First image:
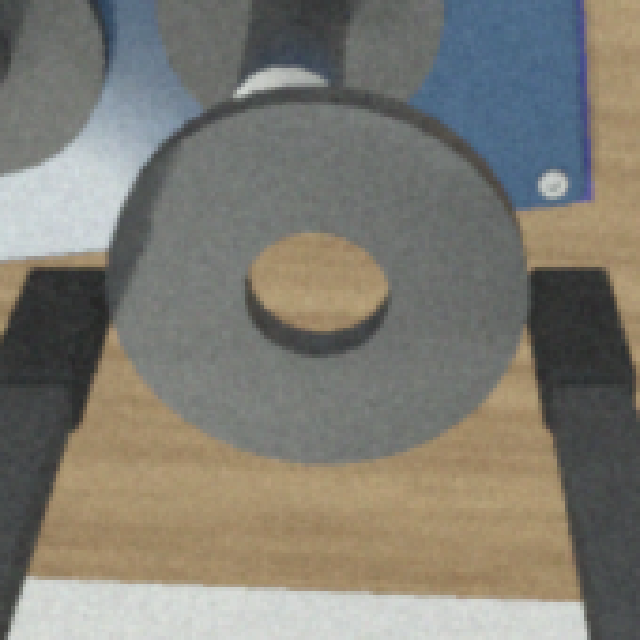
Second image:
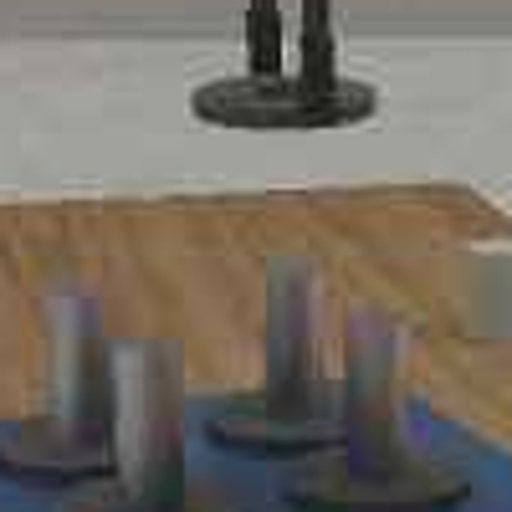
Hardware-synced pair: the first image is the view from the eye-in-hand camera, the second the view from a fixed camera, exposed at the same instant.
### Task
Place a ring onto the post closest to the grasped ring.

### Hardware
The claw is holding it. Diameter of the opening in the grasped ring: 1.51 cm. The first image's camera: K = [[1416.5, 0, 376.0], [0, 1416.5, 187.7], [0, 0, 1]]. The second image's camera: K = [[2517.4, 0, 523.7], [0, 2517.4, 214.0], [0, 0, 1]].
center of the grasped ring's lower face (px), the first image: (319, 271)
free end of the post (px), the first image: (286, 119)
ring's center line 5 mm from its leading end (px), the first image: (316, 296)
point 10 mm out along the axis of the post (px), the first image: (282, 153)
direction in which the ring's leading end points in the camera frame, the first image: [0.04, -0.46, 0.89]
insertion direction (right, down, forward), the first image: [0.00, -0.47, 0.88]
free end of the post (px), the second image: (292, 269)
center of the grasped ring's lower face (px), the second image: (284, 111)
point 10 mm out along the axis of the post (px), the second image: (291, 228)
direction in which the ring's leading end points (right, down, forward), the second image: [-0.01, 0.97, 0.24]
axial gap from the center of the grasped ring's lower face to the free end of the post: 38 mm
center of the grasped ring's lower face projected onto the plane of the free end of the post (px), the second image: (287, 264)
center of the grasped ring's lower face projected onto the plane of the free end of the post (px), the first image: (330, 119)

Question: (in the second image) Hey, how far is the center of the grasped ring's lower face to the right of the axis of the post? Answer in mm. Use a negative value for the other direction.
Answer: -1

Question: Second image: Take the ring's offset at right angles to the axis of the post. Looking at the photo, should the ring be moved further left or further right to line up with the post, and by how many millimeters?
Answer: Further right, 1 mm

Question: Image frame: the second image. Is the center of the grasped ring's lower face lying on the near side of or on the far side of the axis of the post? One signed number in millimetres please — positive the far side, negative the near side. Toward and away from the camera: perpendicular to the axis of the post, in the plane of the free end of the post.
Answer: 5

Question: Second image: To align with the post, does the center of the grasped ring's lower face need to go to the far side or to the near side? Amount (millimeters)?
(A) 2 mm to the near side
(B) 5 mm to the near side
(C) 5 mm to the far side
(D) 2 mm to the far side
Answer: B
